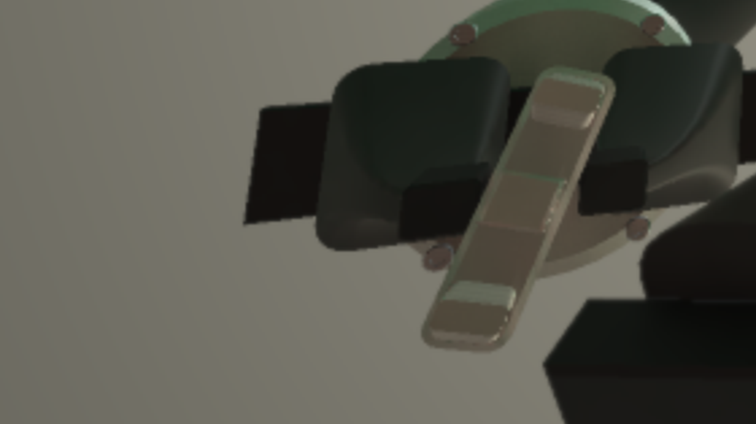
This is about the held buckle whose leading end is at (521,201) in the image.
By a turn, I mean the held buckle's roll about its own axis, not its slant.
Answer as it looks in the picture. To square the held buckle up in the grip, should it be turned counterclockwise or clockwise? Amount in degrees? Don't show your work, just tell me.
Counterclockwise, 17.7°
